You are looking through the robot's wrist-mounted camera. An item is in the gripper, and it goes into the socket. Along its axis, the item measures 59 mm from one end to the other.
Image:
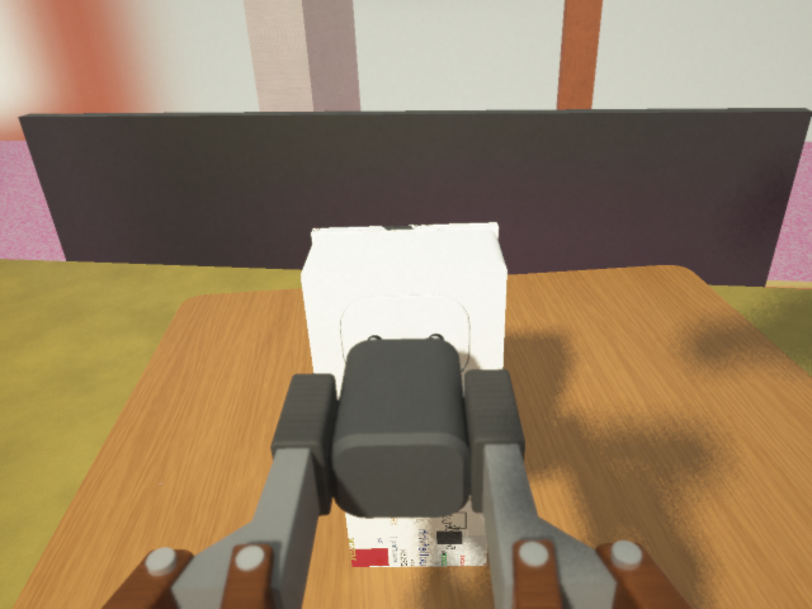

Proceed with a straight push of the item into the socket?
Yes. It's lined up and straight, so slide it straight in.
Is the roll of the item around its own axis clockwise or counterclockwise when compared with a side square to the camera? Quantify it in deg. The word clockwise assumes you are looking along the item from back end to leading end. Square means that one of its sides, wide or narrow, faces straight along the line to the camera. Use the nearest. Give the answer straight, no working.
counterclockwise, 4°
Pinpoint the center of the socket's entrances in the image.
x=405, y=341
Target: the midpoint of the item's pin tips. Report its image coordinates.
x=404, y=342
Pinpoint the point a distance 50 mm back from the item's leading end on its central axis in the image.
x=401, y=453
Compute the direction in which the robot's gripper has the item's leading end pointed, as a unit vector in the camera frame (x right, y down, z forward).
[0.02, -0.48, 0.88]
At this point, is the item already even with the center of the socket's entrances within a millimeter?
yes
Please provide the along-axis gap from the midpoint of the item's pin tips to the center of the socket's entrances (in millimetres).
0.2 mm
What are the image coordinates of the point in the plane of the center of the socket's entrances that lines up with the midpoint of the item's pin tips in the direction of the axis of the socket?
x=404, y=341
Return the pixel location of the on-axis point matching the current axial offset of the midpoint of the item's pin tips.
x=405, y=341
